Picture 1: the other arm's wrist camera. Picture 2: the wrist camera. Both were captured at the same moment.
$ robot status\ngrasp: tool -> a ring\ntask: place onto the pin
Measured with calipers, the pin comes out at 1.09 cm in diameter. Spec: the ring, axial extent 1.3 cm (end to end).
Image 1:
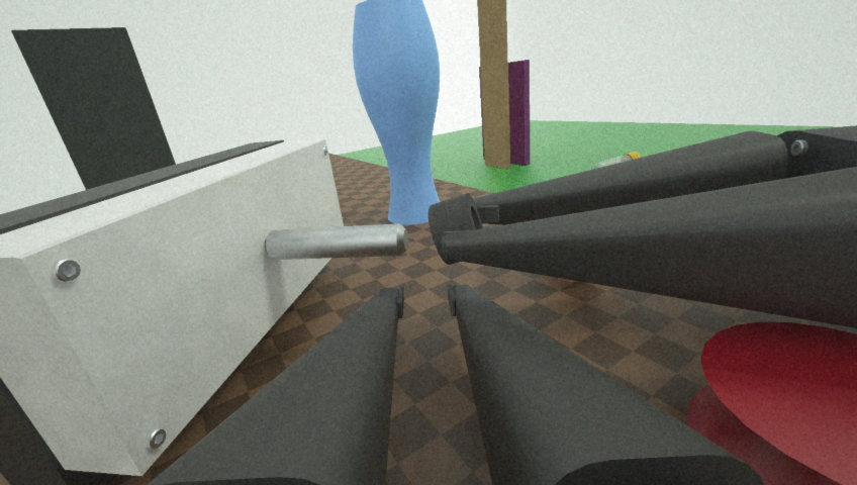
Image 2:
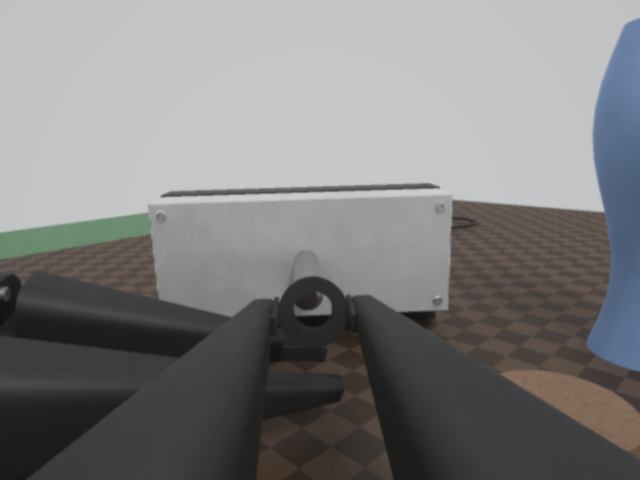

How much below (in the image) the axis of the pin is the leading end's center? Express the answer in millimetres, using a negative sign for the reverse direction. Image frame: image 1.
-1
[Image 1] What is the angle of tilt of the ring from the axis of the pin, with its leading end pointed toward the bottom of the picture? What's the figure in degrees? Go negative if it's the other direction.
13.9
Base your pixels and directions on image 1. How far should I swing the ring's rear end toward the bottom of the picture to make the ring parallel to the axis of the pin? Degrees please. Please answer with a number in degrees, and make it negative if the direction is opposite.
13.9
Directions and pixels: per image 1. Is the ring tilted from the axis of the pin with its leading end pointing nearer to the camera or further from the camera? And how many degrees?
further, 6.5°
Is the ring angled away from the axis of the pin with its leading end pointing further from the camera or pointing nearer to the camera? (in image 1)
further
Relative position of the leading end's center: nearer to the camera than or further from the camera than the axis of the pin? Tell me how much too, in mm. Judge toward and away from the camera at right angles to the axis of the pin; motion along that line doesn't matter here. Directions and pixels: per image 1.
further, 1 mm
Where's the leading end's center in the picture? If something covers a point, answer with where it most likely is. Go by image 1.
(440, 234)
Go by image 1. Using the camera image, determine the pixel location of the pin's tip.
(406, 239)
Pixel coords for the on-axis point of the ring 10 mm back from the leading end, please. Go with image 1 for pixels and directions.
(468, 226)
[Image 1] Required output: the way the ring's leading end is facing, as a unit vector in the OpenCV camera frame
[-0.92, 0.28, 0.28]
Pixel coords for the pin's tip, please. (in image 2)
(307, 298)
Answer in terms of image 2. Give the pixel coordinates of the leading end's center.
(312, 308)
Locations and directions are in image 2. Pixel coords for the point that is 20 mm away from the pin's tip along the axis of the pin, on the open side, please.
(308, 319)
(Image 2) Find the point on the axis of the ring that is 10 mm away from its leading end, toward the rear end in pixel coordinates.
(313, 311)
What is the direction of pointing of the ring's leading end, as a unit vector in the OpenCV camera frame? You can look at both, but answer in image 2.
[-0.02, 0.04, 1.00]
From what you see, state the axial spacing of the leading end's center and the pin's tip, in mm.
12 mm
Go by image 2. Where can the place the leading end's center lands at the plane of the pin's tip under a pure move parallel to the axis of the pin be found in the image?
(311, 296)
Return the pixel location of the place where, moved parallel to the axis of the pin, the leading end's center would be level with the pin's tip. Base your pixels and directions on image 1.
(406, 236)
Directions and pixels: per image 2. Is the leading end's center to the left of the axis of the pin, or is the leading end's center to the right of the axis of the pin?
right
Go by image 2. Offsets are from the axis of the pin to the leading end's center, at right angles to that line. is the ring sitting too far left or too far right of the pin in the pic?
too far right
